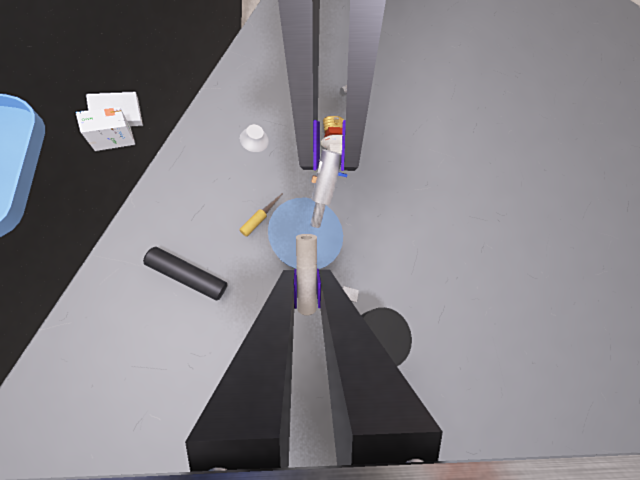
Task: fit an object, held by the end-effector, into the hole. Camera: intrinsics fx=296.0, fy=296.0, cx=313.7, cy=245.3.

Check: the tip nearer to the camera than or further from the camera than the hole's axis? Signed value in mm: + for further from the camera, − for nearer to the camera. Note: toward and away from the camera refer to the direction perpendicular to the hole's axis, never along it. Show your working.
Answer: Tip at (315, 225), hole at (306, 237)
Gap along the axis ≈ 7.2 mm
Pushed straight in, it lands at (315, 239)
Its miss has a component of 1.7 px nearer to the camera
Scale that way ≈ 0.68 px/mm
Offset = 1.7 / 0.68 = 2.5 mm
Answer: -2.5
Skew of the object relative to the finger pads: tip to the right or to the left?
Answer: left
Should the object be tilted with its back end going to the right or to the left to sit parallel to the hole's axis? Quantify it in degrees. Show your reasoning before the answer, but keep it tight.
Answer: Tip at (315, 225)
30 mm back along its center line: (329, 167)
If it were straight, that would be at (315, 165)
The difference has a component of 13.7 px to the right
At about 2.13 px/mm, that's 13.7 / 2.13 = 6.4 mm
Its back end leans asin(6.4 / 30) = 12° that way, so its tip points to the left
Answer: 12° left
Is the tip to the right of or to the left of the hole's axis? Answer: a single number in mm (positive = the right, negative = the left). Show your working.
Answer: Tip at (315, 225), hole at (306, 237)
Gap along the axis ≈ 7.2 mm
Pushed straight in, it lands at (315, 239)
Its miss has a component of 8.9 px to the right
Scale that way ≈ 1.92 px/mm
Offset = 8.9 / 1.92 = 4.6 mm
Answer: 4.6
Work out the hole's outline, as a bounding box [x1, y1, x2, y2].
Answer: [300, 235, 311, 239]
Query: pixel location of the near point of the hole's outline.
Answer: (306, 239)
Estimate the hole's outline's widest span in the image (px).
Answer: 11
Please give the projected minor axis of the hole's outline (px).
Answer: 4
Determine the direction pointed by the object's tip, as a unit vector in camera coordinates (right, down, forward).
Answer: [-0.22, 0.90, 0.39]
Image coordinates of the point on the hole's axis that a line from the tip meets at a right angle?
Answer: (306, 224)
